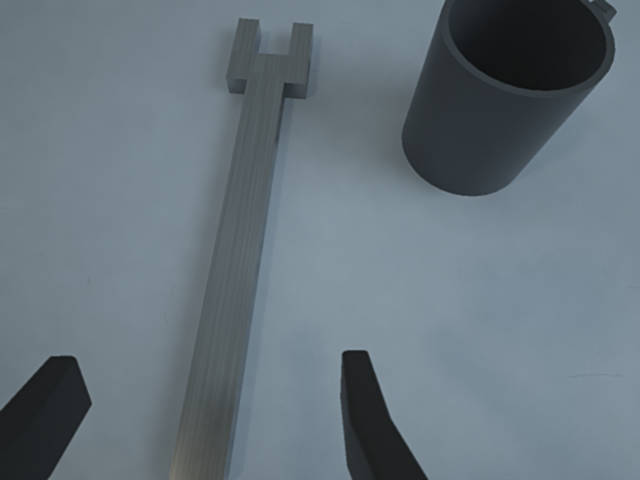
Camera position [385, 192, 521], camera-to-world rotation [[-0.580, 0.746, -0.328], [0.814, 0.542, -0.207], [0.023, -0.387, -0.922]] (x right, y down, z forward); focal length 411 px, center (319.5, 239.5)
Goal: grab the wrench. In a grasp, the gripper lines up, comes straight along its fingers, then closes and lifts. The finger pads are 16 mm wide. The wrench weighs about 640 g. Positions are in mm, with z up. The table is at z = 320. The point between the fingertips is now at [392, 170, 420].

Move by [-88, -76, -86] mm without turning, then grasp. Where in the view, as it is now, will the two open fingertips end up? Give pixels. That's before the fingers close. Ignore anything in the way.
[195, 163] and [306, 162]

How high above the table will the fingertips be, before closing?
14 mm

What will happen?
It's held firmly, and lifts cleanly.

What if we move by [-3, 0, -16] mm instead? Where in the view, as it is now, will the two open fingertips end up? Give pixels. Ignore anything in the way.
[122, 377] and [341, 373]

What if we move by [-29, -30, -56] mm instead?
[160, 280] and [309, 278]

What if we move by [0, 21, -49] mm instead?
[204, 431] and [383, 427]

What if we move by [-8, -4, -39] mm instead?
[156, 361] and [336, 357]

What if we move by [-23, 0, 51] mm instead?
[24, 205] and [462, 202]

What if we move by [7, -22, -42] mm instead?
[86, 367] and [266, 364]
